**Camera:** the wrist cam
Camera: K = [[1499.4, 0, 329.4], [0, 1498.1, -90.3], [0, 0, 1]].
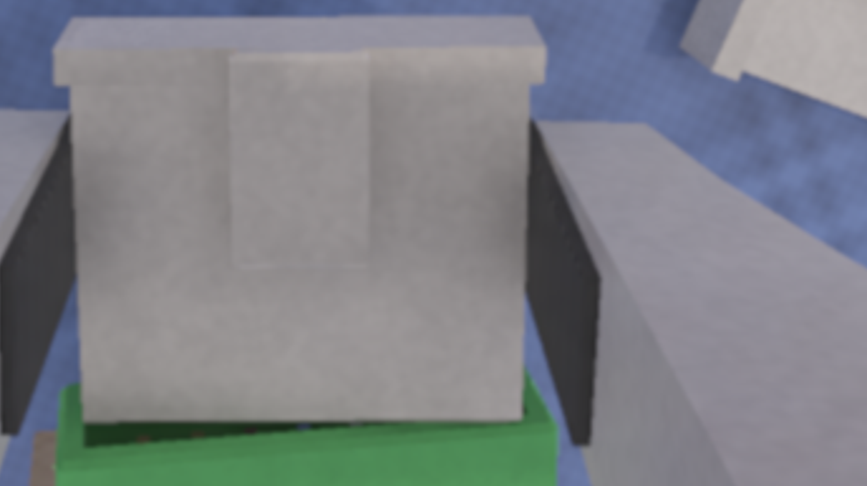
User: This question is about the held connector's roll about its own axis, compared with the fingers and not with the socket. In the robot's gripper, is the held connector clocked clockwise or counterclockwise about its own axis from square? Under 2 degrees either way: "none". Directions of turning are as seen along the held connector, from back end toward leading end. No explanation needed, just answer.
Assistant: none
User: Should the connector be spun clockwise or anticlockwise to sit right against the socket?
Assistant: anticlockwise
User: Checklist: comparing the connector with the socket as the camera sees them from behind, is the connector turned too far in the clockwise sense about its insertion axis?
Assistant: Yes
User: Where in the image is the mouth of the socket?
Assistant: [303, 402]
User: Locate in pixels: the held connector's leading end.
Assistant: [303, 399]
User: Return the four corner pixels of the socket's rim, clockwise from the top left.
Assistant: [84, 391], [501, 361], [528, 413], [82, 448]
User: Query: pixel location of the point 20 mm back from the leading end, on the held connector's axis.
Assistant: [300, 59]
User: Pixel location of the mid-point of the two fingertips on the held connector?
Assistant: [302, 178]
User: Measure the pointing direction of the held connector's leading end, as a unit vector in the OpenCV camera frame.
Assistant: [0.00, 0.98, 0.20]
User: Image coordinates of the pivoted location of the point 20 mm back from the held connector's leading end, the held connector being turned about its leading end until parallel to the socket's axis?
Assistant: [300, 59]
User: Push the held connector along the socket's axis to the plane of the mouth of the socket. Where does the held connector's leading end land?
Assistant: [303, 401]
